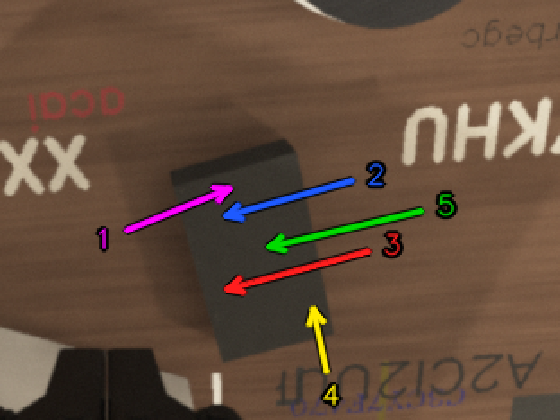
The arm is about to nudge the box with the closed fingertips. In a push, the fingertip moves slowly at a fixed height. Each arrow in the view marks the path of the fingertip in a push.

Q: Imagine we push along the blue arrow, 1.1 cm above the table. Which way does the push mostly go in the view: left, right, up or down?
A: left

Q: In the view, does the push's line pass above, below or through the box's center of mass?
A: Above it

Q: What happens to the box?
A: It slides, and turns counterclockwise by about 40° (seen from above).
